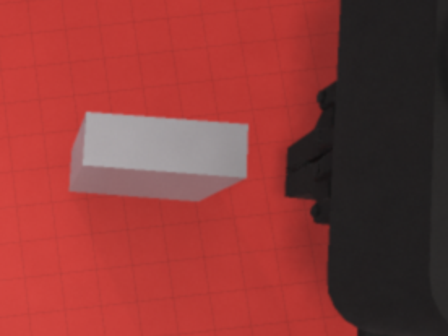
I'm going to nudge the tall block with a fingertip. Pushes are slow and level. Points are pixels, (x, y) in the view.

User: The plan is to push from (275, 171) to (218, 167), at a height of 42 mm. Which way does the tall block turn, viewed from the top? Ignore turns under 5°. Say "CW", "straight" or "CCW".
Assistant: straight
